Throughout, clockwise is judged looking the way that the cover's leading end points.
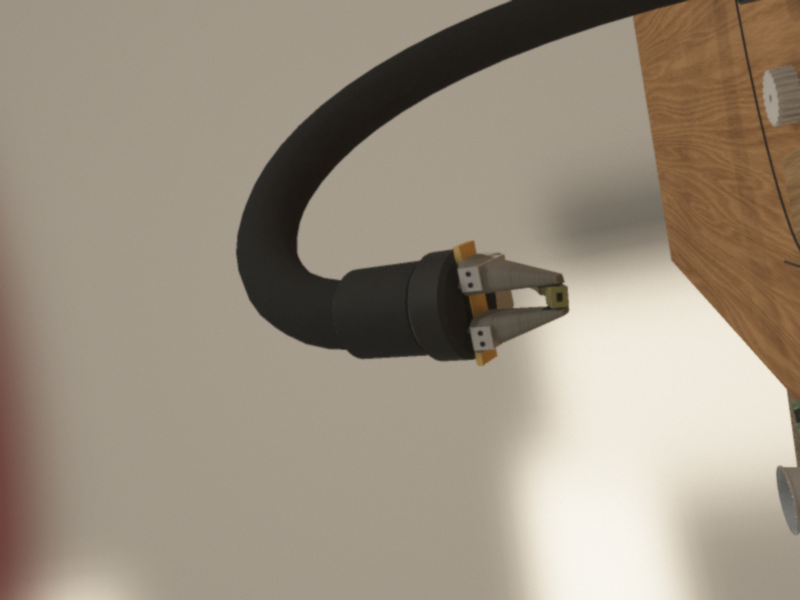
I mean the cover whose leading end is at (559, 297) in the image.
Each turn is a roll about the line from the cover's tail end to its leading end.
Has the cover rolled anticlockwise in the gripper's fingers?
Yes
